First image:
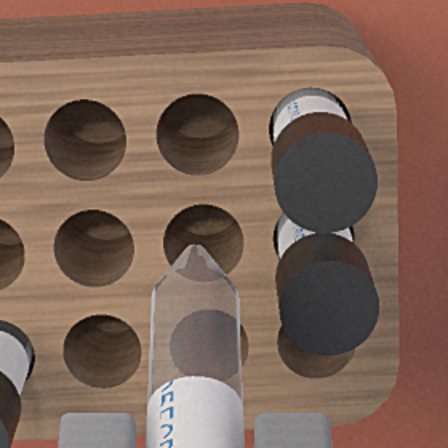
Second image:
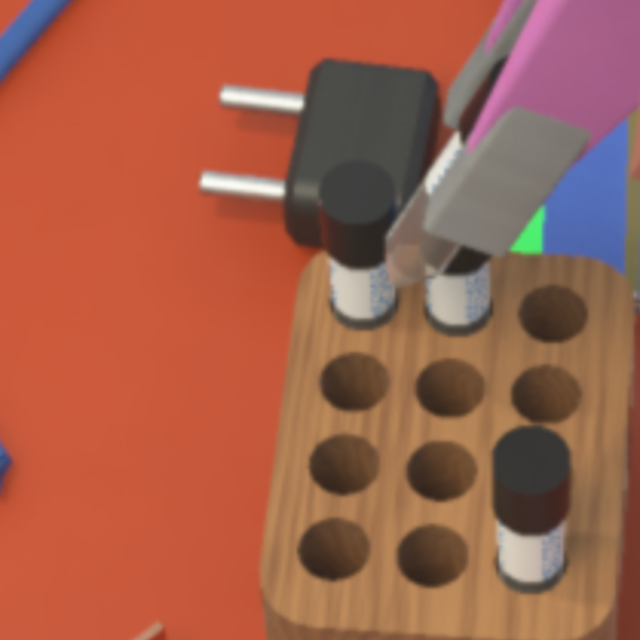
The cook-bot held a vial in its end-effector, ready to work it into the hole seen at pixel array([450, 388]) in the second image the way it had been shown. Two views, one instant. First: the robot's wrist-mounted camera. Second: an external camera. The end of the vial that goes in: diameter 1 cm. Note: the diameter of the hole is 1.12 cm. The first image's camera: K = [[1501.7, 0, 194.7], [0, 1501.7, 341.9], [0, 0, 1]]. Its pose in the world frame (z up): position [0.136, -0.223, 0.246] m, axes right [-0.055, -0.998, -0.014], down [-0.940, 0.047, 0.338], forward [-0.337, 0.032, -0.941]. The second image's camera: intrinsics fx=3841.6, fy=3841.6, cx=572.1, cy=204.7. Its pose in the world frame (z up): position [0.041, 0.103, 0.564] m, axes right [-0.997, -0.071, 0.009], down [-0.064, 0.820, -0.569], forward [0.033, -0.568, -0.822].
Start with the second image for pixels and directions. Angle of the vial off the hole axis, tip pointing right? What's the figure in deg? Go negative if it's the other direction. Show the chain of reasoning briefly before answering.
Tip at (396, 280)
10 mm back along its center line: (418, 247)
If it were straight, that would be at (394, 243)
The difference has a component of 24.0 px right
At about 6.67 px/mm, that's 24.0 / 6.67 = 3.6 mm
Its rear end leans asin(3.6 / 10) = 21° that way, so its tip points left
So: -21

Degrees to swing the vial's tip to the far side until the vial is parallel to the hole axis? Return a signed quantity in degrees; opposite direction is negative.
-3

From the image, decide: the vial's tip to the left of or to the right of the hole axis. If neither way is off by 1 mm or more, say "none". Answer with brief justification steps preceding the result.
Tip at (396, 280), hole at (450, 388)
Gap along the axis ≈ 30.6 mm
Pushed straight in, it lands at (402, 386)
Its miss has a component of 48.0 px left
Scale that way ≈ 6.31 px/mm
Offset = 48.0 / 6.31 = 7.6 mm
So: left

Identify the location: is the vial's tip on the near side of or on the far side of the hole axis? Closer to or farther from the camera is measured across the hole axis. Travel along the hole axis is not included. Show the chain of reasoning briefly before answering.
The second image: tip at (396, 280), hole at (450, 388)
The first image: tip at (195, 252), hole at (203, 243)
Let g be the gap along the axis, d the offset away from the second image's camera, and s the offset to the right in the second image
s ≈ -7.6 mm
In the second image it looks 16.7 mm out along the axis: 0.53 g + 0.85 d + 0.01 s = 16.7
In the first image it looks -1.0 mm across the axis (right is positive): 0.98 d + 0.21 s = -1.0
Solving: g = 30.7 mm, d = 0.6 mm
So: far side

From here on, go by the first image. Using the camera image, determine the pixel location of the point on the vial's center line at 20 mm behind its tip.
(195, 366)

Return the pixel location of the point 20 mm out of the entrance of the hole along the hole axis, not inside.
(202, 287)

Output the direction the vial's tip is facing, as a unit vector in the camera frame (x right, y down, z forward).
[0.00, -0.66, 0.75]

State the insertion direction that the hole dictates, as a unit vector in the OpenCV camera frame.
[0.01, -0.34, 0.94]

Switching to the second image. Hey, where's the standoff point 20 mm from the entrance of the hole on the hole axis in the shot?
(447, 319)

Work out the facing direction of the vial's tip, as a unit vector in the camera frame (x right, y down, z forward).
[-0.37, 0.50, 0.78]

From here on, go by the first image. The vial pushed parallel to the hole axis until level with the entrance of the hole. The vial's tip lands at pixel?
(198, 189)

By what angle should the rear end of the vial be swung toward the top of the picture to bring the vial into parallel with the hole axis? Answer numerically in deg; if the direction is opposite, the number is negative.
21

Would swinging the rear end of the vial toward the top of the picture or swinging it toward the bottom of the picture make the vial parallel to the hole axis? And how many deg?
21° up
